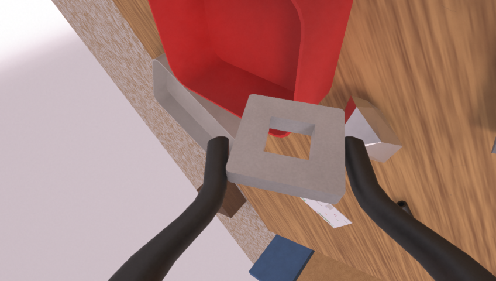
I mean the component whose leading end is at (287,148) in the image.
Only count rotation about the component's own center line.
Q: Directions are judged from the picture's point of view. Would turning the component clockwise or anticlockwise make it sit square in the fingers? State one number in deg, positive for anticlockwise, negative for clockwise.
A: 13.2
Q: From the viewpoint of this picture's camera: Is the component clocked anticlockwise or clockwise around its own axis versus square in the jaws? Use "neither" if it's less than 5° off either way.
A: Clockwise
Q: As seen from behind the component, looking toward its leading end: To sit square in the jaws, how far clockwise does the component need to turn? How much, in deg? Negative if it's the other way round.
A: -13.2
